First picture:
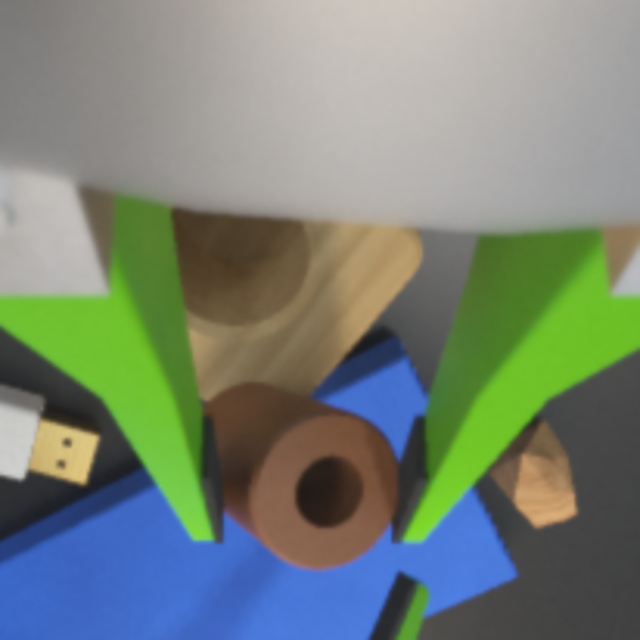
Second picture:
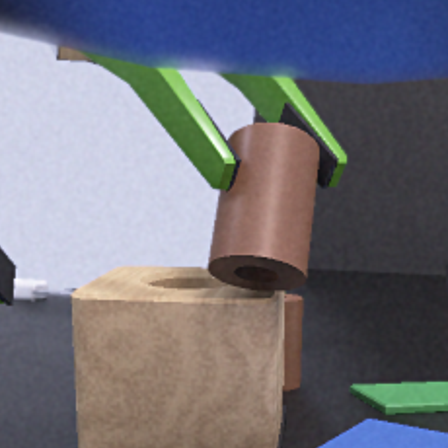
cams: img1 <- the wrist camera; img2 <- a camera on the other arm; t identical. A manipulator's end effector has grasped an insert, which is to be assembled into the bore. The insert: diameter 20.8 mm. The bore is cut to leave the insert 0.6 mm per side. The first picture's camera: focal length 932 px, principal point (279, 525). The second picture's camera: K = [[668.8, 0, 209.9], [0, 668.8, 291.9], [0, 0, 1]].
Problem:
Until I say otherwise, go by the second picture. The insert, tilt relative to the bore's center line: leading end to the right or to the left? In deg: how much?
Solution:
8 degrees left

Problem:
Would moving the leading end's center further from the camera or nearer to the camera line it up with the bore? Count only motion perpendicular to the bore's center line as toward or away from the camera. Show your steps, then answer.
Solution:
The second picture: leading end at (256, 274), bore at (191, 278)
The first picture: leading end at (251, 449), bore at (232, 261)
Let g be the gap along the axis, d the offset away from the second picture's camera, and s the offset to the right in the second picture
s ≈ 14.8 mm
In the second picture it looks 0.8 mm out along the axis: 0.98 g + 0.18 d - 0.01 s = 0.8
In the first picture it looks 27.7 mm out along the axis: 0.41 g - 0.86 d + 0.31 s = 27.7
Solving: g = 5.4 mm, d = -24.3 mm
So: further

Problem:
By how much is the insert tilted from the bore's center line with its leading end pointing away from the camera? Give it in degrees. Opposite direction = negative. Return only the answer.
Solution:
-30

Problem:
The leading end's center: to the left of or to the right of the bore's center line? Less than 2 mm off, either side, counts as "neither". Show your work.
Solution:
Leading end at (256, 274), bore at (191, 278)
Gap along the axis ≈ 5.5 mm
Pushed straight in, it lands at (256, 300)
Its miss has a component of 64.4 px to the right
Scale that way ≈ 4.36 px/mm
Offset = 64.4 / 4.36 = 14.8 mm
So: right
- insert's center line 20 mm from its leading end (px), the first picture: (298, 475)
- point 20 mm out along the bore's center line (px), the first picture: (226, 328)
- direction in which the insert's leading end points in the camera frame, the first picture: [-0.35, -0.25, 0.90]
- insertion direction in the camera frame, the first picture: [0.00, -0.64, 0.77]
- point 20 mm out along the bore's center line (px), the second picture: (190, 197)
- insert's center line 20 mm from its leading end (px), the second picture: (267, 189)
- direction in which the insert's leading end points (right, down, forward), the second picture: [-0.15, 0.94, -0.31]
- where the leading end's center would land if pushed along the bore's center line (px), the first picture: (252, 429)

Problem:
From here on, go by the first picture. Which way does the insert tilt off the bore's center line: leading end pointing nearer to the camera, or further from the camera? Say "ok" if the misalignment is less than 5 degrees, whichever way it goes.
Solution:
further

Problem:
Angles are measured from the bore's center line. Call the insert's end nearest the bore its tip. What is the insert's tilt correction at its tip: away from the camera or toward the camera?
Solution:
The tip needs 26° toward the camera.
